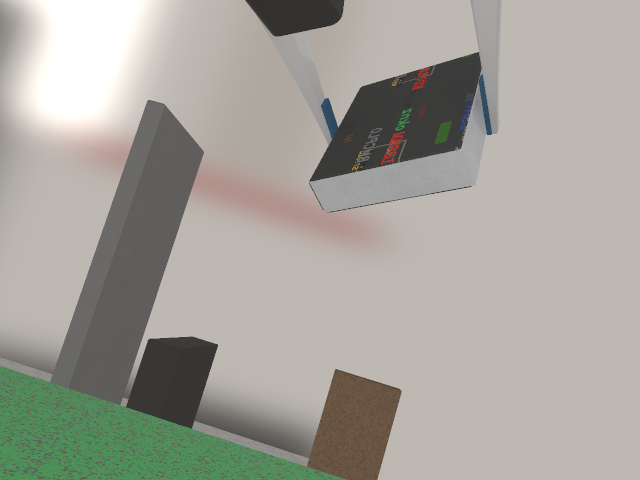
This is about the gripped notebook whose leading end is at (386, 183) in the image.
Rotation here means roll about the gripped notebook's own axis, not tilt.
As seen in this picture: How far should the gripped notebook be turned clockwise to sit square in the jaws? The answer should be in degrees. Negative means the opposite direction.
7

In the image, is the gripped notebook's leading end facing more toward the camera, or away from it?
toward
